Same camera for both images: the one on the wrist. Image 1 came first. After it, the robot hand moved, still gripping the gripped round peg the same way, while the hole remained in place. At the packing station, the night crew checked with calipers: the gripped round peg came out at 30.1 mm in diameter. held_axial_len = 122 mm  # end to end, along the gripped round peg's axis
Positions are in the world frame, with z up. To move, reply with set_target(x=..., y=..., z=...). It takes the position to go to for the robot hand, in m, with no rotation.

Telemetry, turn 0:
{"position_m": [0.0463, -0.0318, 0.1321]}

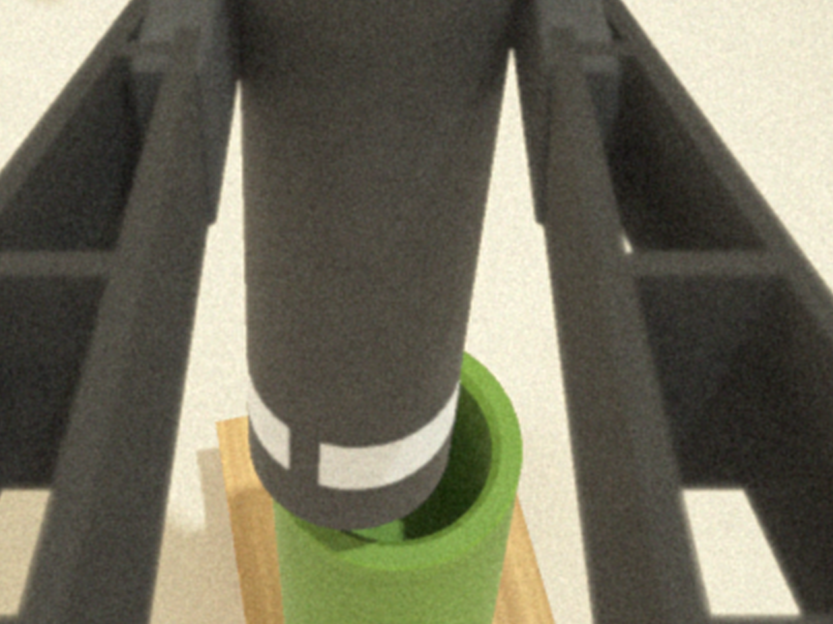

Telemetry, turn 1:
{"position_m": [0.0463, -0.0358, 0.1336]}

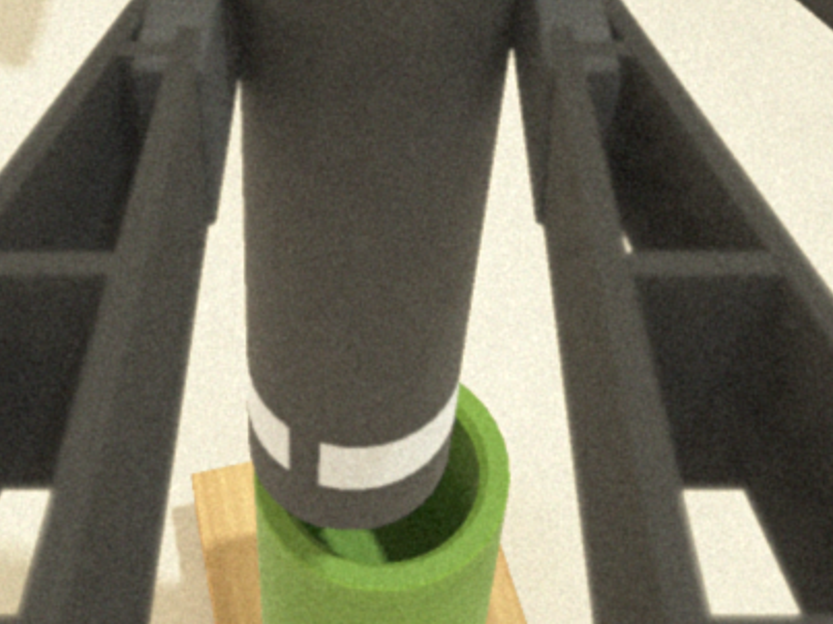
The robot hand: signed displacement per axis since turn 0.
[0.0000, -0.0040, 0.0015]

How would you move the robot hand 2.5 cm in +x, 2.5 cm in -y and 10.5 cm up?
set_target(x=0.0713, y=-0.0608, z=0.2386)
